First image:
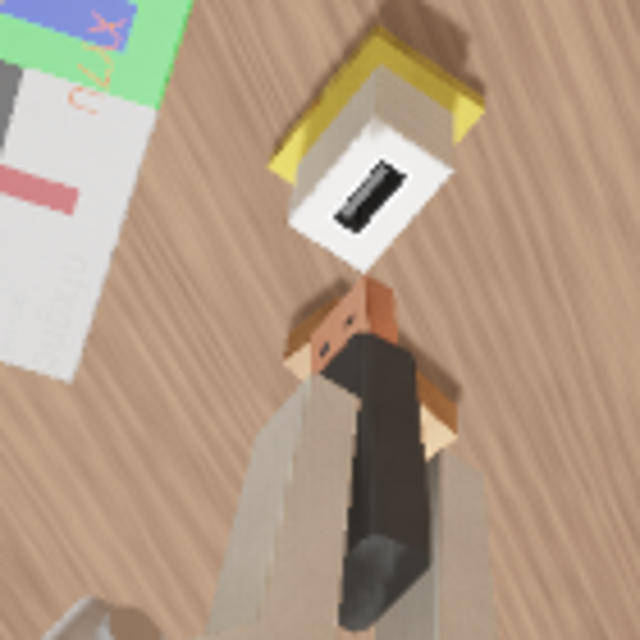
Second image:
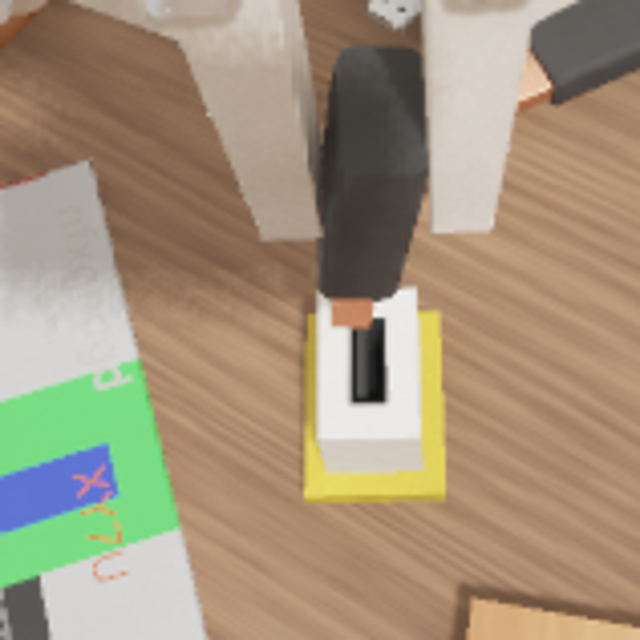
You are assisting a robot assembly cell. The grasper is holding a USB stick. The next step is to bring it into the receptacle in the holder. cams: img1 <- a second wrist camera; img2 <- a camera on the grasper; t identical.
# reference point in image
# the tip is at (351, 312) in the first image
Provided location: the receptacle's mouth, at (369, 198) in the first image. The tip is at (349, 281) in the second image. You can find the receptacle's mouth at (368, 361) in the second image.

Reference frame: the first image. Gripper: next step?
Tilt the USB stick's rear end 5.9 degrees to the left and 4.9 degrees toward the viewer, pivoting on its tip. Move the USB stick 0.7 mm to the right. Then push it straight in.
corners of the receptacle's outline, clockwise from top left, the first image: (381, 158), (409, 176), (357, 236), (329, 219)
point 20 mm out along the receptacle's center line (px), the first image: (361, 274)
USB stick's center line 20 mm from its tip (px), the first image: (357, 426)
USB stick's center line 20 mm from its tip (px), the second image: (362, 211)
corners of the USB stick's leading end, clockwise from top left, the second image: (329, 234), (367, 234), (369, 329), (330, 329)
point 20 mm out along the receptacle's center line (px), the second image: (360, 307)
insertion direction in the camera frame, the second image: [0.05, 0.49, 0.87]
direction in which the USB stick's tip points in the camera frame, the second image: [-0.08, 0.48, 0.88]
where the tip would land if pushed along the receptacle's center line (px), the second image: (362, 362)
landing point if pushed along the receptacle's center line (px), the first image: (364, 196)
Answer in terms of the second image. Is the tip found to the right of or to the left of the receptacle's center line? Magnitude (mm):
0.8 mm left
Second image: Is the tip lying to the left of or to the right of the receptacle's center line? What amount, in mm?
0.8 mm left
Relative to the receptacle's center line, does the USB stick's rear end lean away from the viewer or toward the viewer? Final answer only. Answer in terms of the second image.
toward
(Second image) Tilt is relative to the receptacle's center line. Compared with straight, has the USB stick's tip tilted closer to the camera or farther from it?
Farther from the camera.
